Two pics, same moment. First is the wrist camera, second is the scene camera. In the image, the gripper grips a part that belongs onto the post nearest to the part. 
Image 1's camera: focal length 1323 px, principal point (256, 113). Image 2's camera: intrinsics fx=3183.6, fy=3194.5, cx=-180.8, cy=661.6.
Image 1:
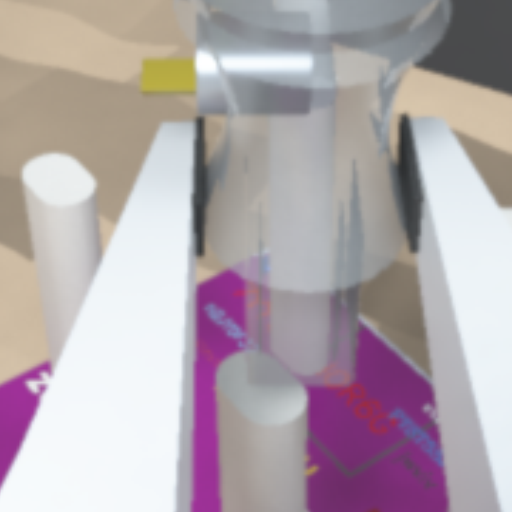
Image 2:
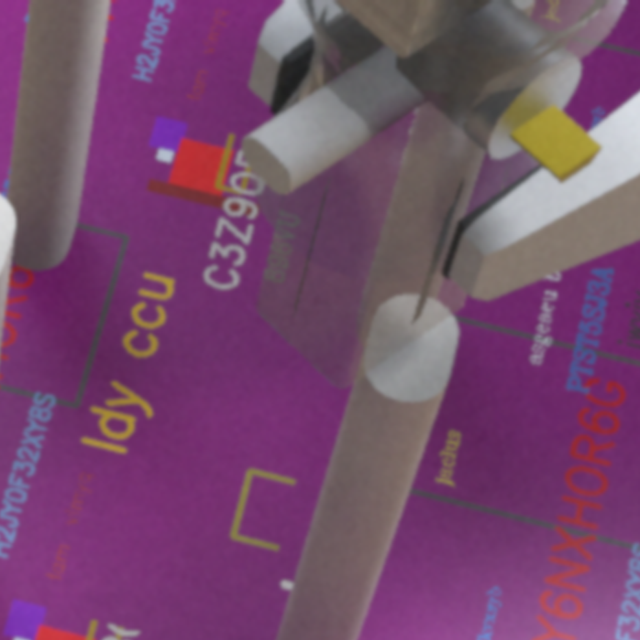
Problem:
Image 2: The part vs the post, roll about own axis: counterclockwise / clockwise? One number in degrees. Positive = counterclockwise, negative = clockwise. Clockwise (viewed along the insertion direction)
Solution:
-35.4
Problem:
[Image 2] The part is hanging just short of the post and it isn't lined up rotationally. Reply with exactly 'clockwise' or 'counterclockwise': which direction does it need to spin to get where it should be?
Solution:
counterclockwise
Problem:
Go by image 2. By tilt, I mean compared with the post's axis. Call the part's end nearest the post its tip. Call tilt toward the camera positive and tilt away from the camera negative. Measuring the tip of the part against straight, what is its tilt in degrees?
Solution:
+2.0°
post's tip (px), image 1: (261, 387)
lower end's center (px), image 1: (297, 333)
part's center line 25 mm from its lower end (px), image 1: (303, 188)
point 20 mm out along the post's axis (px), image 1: (259, 274)
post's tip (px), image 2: (411, 347)
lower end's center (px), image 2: (359, 307)
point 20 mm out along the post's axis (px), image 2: (447, 235)
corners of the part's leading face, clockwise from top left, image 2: (251, 308), (377, 223), (466, 305), (340, 393)
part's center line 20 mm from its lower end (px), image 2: (394, 185)
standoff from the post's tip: 5.5 mm
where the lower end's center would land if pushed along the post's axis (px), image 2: (350, 336)
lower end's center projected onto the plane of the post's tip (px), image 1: (297, 362)
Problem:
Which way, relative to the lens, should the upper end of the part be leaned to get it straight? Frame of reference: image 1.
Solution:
Away from the lens
